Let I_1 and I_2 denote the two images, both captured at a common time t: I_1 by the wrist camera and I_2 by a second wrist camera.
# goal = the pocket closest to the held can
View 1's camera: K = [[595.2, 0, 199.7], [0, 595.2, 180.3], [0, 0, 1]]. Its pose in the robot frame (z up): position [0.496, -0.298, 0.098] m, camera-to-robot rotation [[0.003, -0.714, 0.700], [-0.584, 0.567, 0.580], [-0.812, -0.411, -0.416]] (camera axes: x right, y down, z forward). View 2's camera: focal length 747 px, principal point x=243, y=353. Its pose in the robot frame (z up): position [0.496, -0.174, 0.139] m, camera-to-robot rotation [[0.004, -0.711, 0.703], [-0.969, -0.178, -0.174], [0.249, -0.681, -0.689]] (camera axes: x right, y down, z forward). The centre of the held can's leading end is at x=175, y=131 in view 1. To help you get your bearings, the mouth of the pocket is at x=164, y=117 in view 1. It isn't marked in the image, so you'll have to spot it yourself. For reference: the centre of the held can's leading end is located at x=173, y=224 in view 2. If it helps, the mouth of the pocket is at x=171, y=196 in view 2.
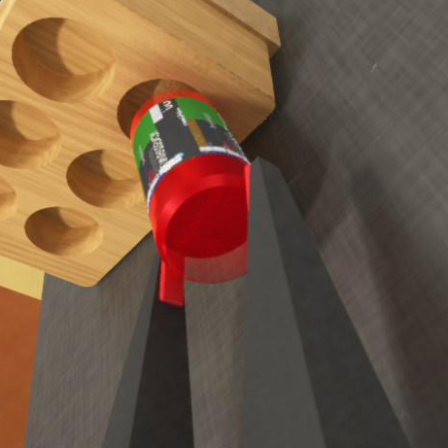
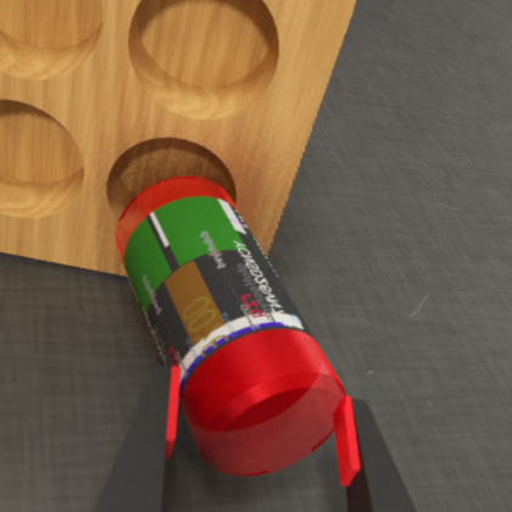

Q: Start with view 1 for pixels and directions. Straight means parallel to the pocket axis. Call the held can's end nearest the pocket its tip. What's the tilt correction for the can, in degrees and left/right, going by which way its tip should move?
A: 10° right
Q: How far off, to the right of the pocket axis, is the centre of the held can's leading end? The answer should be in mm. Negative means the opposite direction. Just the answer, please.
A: +4.2
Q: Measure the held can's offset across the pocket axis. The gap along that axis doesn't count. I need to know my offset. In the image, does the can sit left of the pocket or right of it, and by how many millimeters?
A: Right of it, 4.2 mm
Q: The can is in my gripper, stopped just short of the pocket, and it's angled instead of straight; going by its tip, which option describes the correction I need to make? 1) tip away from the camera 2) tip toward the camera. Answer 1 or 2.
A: 2
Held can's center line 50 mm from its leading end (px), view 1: x=205, y=200
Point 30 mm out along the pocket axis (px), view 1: x=160, y=178
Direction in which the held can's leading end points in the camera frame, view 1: [-0.20, -0.44, 0.87]
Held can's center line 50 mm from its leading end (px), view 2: x=245, y=368
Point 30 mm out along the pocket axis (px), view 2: x=162, y=270
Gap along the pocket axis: 6.5 mm
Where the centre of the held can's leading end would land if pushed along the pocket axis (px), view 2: x=175, y=210
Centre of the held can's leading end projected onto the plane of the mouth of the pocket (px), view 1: x=176, y=119
